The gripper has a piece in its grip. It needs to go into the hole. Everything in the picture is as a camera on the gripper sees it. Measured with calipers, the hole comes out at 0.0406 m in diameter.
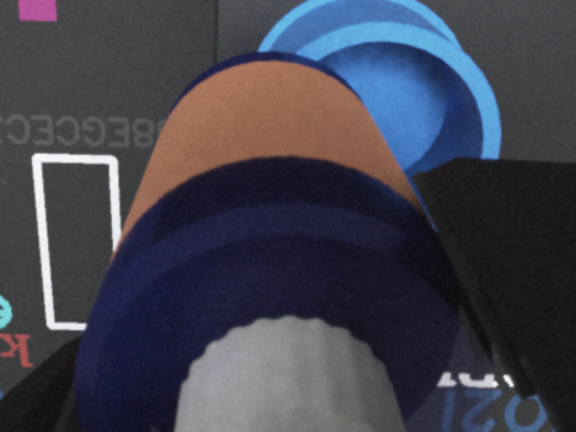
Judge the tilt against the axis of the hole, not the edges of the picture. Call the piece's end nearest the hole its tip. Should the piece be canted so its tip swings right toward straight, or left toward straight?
Right

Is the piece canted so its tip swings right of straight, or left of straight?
Left

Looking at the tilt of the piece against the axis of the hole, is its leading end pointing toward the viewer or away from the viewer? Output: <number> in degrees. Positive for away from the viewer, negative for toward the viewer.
1.1

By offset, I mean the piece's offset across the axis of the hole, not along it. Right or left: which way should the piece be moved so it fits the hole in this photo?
right

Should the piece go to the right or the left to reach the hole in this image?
The right

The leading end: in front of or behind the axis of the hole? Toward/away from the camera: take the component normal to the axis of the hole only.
in front

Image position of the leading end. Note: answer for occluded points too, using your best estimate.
(268, 154)

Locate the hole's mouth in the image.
(376, 146)

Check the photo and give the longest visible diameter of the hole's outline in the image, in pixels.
216 px

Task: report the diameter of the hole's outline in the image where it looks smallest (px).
198 px

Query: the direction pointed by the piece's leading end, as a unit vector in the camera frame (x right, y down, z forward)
[-0.03, -0.32, 0.95]

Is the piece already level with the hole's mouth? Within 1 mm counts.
no

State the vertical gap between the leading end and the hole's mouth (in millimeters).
5.1 mm
